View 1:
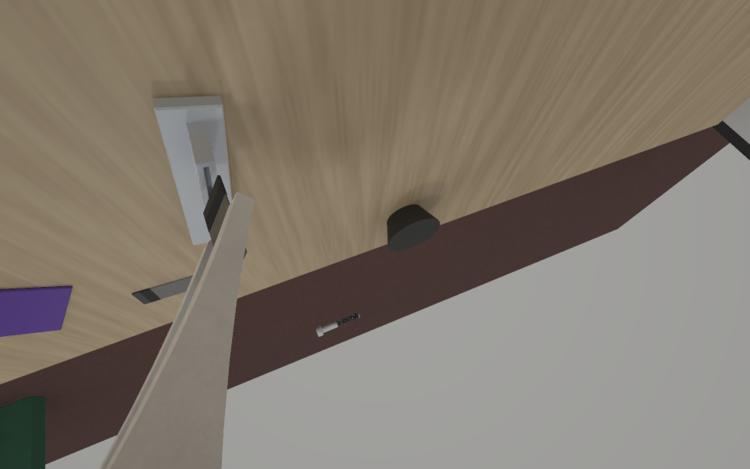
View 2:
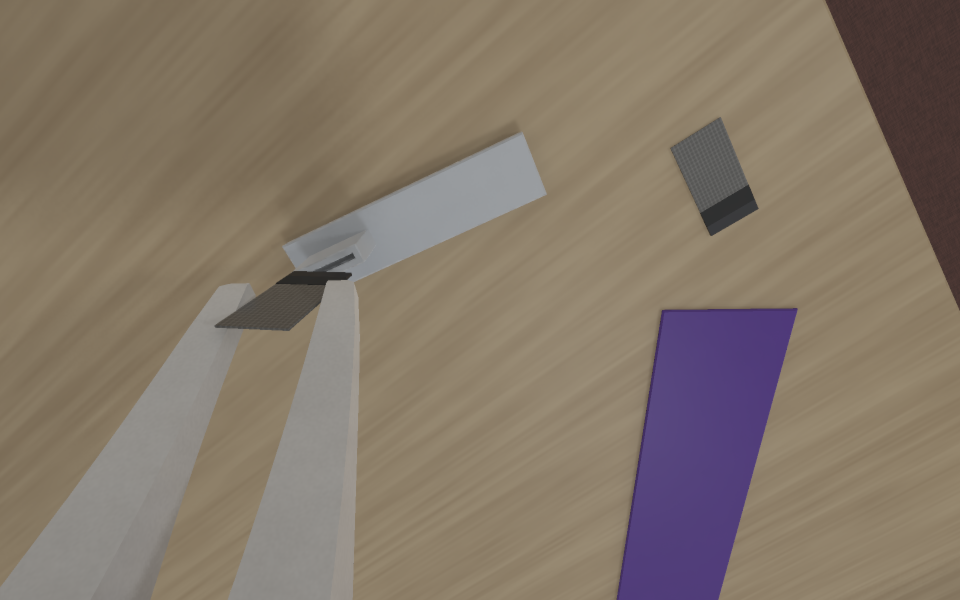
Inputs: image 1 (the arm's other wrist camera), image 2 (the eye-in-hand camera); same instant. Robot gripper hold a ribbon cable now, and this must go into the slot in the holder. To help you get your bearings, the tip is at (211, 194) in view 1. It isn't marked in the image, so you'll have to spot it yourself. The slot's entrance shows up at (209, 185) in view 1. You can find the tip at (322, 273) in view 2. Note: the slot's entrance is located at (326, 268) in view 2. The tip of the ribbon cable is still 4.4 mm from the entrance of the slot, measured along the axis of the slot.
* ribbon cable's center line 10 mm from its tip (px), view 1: (217, 214)
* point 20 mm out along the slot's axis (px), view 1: (220, 230)
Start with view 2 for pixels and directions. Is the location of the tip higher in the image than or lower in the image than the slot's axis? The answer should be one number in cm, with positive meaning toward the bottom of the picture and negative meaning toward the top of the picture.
0.01
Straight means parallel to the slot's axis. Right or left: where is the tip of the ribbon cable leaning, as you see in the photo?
right
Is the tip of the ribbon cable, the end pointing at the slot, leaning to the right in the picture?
Yes
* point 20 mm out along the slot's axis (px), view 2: (305, 291)
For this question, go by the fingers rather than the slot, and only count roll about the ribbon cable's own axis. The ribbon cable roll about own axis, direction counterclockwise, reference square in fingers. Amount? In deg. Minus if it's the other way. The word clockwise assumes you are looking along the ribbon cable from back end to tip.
0
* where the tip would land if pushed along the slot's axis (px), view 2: (326, 268)
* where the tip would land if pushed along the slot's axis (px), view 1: (209, 185)
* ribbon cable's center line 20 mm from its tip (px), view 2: (287, 300)
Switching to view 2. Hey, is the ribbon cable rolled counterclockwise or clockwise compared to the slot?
clockwise
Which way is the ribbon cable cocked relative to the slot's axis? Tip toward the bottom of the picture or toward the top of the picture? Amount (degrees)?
2° up
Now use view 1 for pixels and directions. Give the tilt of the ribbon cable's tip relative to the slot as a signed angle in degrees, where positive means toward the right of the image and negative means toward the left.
-2°
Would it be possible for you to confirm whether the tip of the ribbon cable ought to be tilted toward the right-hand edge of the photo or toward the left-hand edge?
It ought to be tilted toward the right-hand edge.
